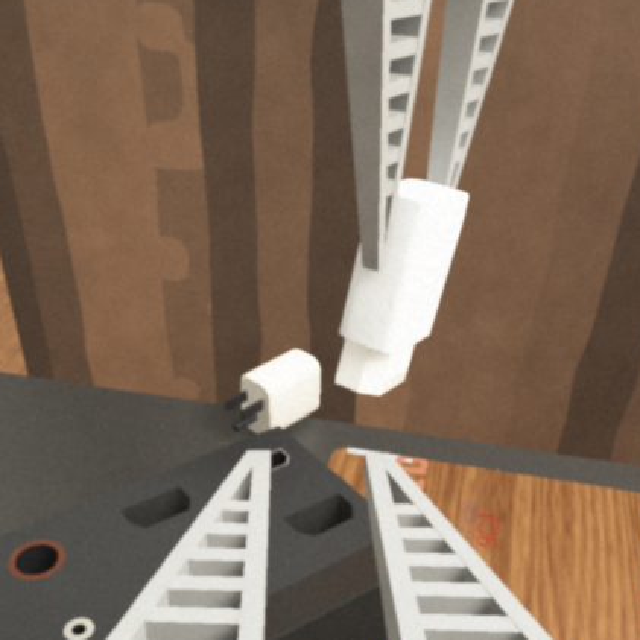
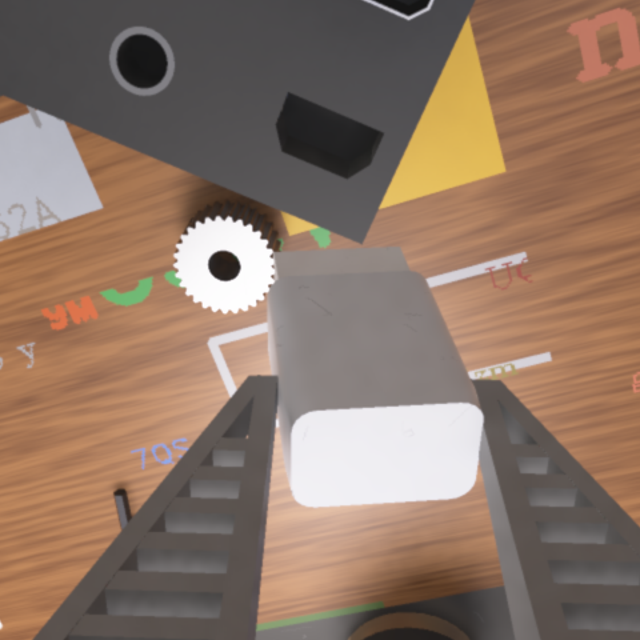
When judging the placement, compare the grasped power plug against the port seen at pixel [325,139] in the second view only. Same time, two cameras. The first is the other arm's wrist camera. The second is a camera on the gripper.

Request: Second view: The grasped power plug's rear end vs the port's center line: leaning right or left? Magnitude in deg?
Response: right, 12.1°
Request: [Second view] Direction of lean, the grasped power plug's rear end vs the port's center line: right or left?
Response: right
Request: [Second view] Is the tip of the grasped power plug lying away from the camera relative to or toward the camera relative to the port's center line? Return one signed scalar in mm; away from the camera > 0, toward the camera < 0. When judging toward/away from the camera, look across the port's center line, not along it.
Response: 9.3
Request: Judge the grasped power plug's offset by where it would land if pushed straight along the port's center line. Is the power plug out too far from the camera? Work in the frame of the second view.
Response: Yes
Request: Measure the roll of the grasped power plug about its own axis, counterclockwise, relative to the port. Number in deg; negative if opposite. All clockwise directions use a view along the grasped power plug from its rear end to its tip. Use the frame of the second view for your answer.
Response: 21.5
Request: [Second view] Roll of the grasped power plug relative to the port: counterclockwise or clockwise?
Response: counterclockwise
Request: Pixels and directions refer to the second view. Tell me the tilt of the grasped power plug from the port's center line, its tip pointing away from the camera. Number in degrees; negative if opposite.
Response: -2.1
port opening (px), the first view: (322, 516)
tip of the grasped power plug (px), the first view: (372, 380)
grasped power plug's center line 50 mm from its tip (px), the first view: (420, 197)
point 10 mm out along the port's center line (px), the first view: (323, 492)
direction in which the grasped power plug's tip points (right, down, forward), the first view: [-0.15, 0.83, 0.53]
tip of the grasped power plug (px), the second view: (335, 279)
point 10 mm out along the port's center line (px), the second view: (321, 152)
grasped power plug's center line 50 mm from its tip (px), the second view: (384, 449)
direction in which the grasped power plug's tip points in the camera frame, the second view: [-0.08, -0.57, 0.81]
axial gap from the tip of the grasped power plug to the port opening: 52.2 mm
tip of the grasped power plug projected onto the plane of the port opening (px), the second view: (351, 187)
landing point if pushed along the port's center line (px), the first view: (360, 518)
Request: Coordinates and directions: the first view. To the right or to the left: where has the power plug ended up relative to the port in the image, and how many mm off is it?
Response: To the right, 12.3 mm
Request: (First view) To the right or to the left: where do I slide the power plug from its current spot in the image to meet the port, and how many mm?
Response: To the left, 12.3 mm
